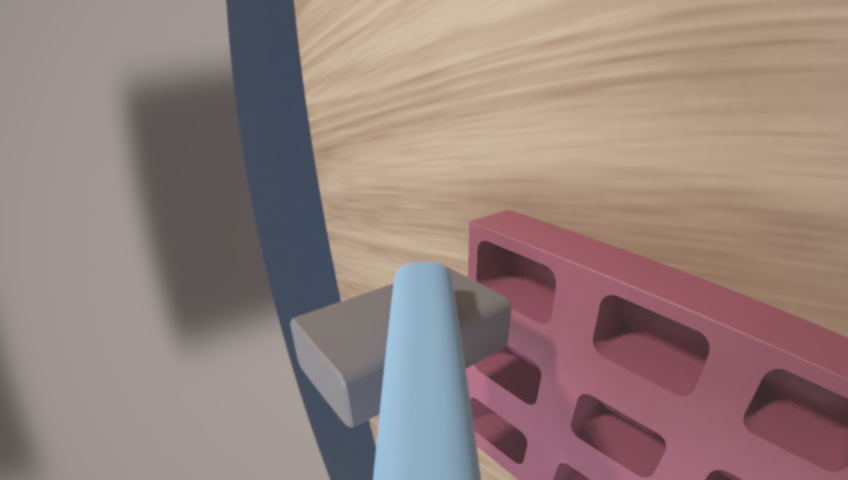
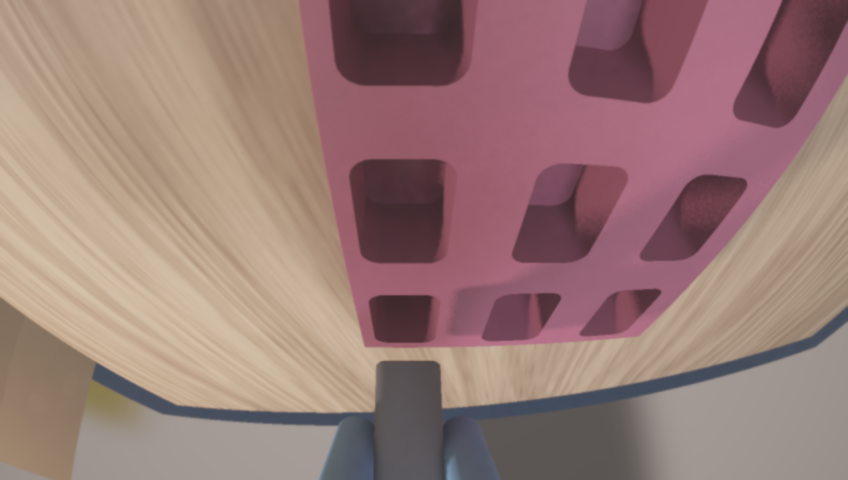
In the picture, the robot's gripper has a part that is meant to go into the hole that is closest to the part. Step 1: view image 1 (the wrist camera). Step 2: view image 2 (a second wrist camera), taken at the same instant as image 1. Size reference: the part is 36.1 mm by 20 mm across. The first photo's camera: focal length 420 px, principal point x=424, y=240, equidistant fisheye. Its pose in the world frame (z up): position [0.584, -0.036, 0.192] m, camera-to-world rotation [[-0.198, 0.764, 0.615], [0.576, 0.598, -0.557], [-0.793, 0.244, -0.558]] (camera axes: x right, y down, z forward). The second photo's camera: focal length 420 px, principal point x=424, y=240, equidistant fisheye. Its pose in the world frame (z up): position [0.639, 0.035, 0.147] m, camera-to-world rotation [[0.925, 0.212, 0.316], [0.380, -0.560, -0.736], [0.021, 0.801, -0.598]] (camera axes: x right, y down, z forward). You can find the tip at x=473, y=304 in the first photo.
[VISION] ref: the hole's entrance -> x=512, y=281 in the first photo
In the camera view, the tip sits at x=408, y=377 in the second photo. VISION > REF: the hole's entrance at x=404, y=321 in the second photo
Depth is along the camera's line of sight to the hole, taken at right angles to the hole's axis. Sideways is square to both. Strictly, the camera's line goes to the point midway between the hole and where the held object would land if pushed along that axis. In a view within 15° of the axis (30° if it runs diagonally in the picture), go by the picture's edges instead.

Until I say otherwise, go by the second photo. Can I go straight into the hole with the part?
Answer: Yes. It's lined up and straight, so guide it straight in.
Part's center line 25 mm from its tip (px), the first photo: x=417, y=329
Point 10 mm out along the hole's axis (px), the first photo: x=494, y=289
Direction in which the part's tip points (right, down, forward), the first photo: [0.79, -0.24, 0.56]
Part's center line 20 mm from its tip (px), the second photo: x=408, y=434
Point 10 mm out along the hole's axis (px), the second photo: x=404, y=346
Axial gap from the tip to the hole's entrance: 22.0 mm
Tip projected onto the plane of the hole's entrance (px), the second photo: x=408, y=320
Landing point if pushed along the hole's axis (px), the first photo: x=514, y=284
